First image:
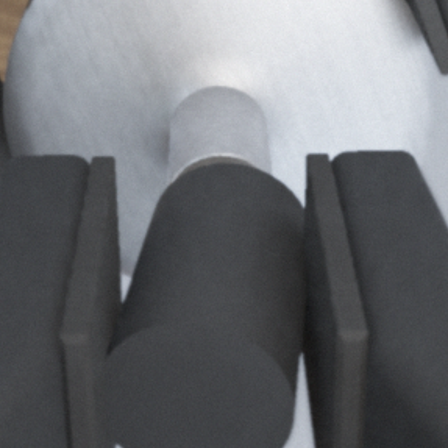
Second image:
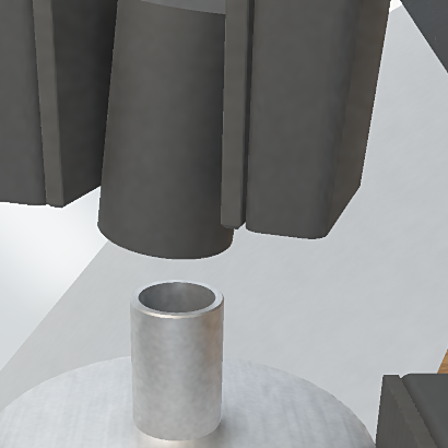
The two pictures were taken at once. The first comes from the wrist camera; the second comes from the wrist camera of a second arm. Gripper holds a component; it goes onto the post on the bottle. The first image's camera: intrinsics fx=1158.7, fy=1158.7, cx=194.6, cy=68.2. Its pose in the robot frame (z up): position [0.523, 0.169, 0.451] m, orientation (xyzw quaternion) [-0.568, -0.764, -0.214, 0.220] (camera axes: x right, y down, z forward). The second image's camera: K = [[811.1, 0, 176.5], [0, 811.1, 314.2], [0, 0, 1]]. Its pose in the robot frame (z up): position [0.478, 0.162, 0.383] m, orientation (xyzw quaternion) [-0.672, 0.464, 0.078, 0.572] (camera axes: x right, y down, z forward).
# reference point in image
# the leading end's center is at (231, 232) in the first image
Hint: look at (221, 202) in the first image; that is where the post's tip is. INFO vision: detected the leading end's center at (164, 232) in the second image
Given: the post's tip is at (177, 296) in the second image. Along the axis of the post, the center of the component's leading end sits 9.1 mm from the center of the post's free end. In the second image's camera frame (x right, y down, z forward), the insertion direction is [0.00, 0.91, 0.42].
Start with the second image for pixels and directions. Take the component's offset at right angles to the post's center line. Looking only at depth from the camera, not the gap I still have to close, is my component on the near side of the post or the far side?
It's on the near side.
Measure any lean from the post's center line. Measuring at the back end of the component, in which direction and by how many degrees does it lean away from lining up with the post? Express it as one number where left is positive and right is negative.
-7°
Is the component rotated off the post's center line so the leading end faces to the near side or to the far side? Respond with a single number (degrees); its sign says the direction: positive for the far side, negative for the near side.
3
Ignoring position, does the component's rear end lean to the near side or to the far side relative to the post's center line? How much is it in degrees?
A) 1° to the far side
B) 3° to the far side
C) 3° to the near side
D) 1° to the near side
C
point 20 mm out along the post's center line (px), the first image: (224, 308)
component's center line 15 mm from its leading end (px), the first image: (212, 319)
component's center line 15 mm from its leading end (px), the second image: (181, 110)
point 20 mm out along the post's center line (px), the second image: (177, 141)
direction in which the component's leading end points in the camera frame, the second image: [-0.13, 0.88, 0.45]
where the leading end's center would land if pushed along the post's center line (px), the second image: (165, 300)
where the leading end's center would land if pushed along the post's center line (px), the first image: (229, 189)
